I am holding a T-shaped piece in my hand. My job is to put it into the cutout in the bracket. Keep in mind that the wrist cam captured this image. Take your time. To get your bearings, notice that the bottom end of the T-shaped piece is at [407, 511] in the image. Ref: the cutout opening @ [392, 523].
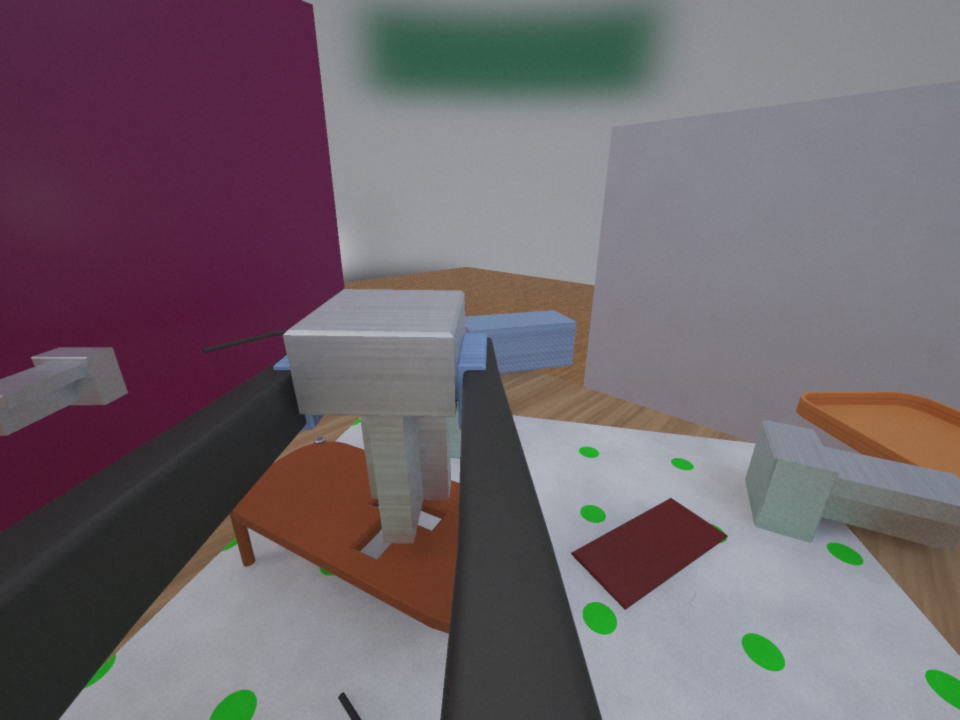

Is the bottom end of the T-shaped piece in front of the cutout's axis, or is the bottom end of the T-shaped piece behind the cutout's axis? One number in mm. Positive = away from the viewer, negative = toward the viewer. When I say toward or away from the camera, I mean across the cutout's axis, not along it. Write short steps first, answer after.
Bottom at [407, 511], cutout at [392, 523]
Gap along the axis ≈ 8.7 mm
Pushed straight in, it lands at [408, 529]
Its miss has a component of 8.8 px toward the viewer
Scale that way ≈ 1.91 px/mm
Offset = 8.8 / 1.91 = 4.6 mm
So: -4.6
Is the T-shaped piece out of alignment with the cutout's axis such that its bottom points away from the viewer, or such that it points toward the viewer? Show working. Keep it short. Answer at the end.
If it were straight, the T-shaped piece would be seen about 48° from end-on
It's seen about 45° from end-on
Its rear end leans 48 - 45 = 3° toward the viewer, so its bottom points away from the viewer
So: away
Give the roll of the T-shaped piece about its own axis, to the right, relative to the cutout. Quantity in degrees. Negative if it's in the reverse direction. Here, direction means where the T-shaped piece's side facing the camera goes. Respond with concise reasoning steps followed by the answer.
Across its bottom, its midline runs from [370, 510] to [445, 512]
Matched to the cutout, that would run from [378, 498] to [439, 525]
So it's rolled about 26° to the right
So: 26
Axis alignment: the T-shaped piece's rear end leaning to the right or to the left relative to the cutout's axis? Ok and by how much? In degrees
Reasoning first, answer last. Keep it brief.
Bottom at [407, 511]
50 mm back along its center line: [396, 395]
If it were straight, that would be at [399, 390]
The difference has a component of 3.2 px to the left
At about 3.13 px/mm, that's 3.2 / 3.13 = 1.0 mm
Its rear end leans asin(1.0 / 50) = 1° that way, so its bottom points to the right
So: left, 1°
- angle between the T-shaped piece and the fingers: 89°
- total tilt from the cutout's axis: 4°
